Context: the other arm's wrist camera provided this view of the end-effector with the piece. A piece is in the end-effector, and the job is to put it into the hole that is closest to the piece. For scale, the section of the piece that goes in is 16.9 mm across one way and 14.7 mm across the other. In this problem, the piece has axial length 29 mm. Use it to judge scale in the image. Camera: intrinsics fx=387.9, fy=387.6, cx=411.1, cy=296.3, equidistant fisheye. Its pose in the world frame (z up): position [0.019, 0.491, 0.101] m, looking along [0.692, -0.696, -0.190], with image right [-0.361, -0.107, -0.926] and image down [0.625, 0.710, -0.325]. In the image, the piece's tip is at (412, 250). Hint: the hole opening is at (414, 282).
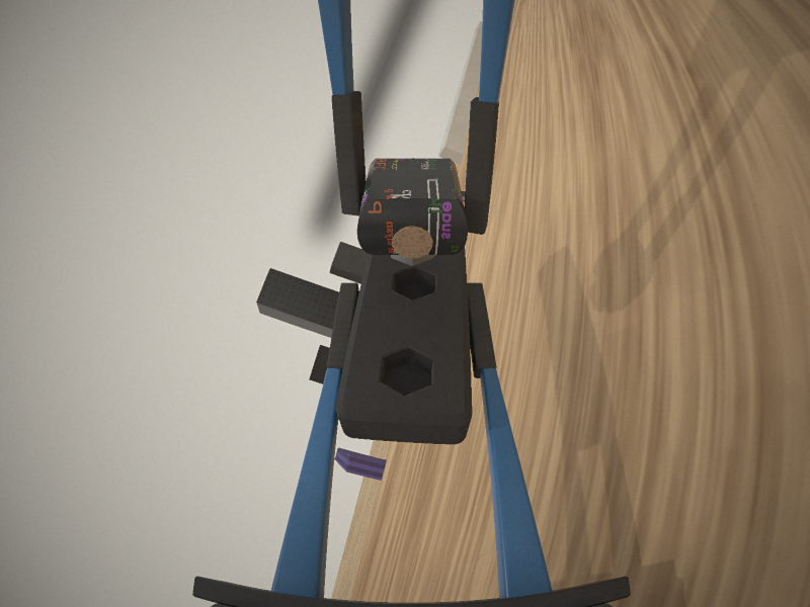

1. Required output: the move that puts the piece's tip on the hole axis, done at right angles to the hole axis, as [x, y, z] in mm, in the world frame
[-0.3, 1.6, -0.8]
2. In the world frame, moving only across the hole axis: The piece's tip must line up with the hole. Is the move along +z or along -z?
-z
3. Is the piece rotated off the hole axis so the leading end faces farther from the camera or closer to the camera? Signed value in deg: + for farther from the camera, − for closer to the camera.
1.0
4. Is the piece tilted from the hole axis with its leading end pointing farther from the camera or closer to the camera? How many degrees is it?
farther, 1.0°
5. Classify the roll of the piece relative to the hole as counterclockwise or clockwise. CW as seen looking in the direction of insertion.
counterclockwise
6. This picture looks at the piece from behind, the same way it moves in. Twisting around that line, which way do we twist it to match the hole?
Clockwise.
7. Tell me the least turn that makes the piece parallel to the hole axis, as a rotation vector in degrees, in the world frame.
[0, 0, 1]
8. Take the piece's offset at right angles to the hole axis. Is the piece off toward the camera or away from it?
away
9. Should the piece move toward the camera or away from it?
toward
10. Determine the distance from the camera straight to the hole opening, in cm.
14.1 cm
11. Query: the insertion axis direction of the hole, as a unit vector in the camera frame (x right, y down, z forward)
[0.00, 0.70, 0.71]
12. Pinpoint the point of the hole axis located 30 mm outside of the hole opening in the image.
(415, 212)
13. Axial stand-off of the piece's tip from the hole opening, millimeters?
13.2 mm
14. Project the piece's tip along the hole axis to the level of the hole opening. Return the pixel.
(412, 278)
